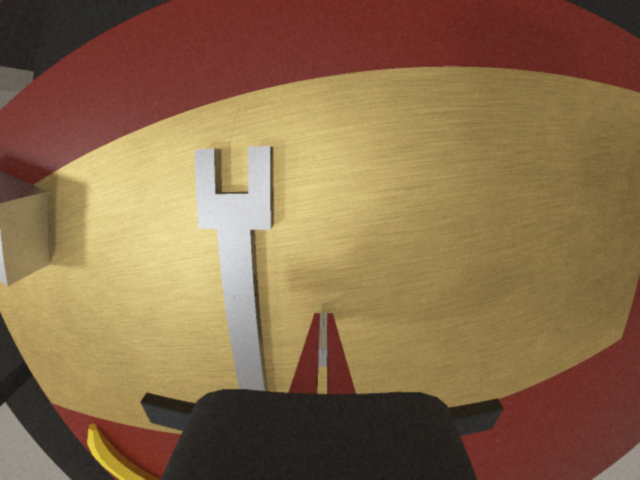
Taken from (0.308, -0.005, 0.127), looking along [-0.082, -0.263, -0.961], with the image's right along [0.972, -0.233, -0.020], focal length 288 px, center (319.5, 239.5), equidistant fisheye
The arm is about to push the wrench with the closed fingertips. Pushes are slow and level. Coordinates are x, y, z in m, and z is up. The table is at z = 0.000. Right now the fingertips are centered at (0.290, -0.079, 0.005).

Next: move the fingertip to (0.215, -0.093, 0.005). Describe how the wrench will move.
It slides, and turns clockwise by about 25° (seen from above).

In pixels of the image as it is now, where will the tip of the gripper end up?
(203, 358)

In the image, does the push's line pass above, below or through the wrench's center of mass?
Below it

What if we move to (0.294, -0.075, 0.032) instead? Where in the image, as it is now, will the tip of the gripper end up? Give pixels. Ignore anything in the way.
(330, 343)

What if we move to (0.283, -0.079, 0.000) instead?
(310, 317)

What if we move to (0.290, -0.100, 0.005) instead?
(332, 351)

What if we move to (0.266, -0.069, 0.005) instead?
(272, 312)
